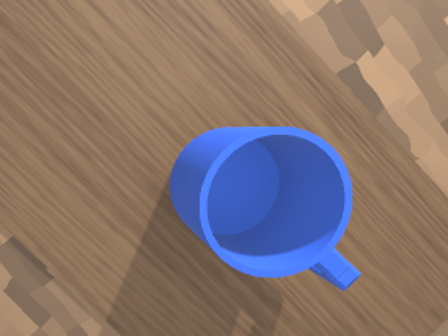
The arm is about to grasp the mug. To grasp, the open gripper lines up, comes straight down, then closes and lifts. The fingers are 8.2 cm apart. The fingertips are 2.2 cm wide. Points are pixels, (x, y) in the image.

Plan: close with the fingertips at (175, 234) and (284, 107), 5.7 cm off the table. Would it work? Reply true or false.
true
